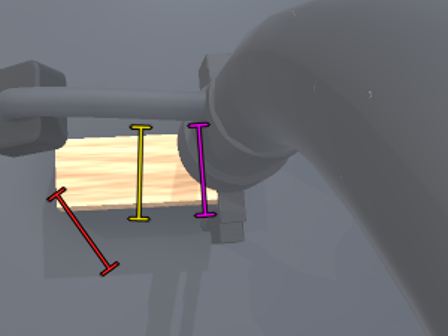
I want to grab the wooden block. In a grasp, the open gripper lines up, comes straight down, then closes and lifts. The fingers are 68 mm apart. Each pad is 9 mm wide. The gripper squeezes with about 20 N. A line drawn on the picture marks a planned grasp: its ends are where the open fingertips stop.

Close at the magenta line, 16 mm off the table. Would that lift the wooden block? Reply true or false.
true
